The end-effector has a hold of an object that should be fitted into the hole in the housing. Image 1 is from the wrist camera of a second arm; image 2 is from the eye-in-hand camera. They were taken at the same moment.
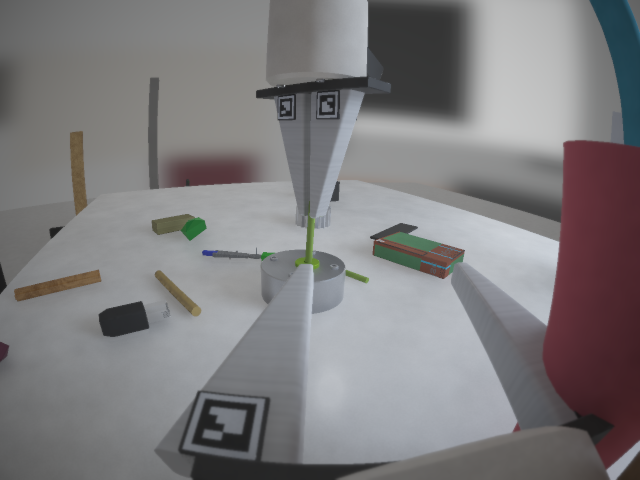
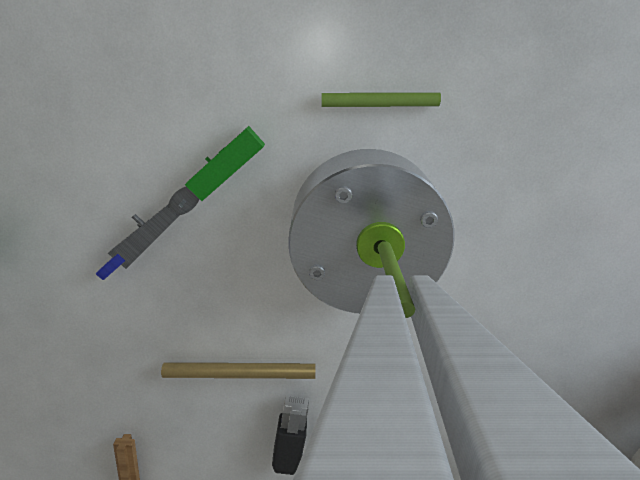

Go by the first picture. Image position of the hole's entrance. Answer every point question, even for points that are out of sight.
x=307, y=261

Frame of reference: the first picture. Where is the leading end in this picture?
x=308, y=261

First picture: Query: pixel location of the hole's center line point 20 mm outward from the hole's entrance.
x=308, y=233

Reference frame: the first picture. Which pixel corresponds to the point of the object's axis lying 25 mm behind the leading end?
x=310, y=226

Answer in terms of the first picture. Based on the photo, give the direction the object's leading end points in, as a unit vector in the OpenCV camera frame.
[-0.08, 0.96, 0.27]

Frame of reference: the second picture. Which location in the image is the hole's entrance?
x=381, y=247

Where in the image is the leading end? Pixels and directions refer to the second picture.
x=384, y=247

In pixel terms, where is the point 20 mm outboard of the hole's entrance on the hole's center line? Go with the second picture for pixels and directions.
x=389, y=274

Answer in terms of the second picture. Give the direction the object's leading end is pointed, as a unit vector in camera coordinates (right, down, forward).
[0.00, -0.38, 0.93]

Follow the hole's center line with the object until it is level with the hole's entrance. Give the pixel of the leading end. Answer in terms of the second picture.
x=384, y=247

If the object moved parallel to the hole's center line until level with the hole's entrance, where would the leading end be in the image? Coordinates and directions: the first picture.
x=308, y=261

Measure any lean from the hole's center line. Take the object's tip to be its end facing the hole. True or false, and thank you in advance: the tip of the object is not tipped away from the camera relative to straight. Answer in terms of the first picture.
True

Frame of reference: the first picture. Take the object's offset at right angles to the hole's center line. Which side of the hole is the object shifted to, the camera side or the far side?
The camera side, 1 mm.

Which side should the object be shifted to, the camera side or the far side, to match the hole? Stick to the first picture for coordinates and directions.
The far side, 1 mm.

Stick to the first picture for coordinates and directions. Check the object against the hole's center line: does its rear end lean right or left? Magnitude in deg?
Right, 2°

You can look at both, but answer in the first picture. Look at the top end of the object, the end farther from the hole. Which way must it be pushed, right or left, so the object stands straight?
Left
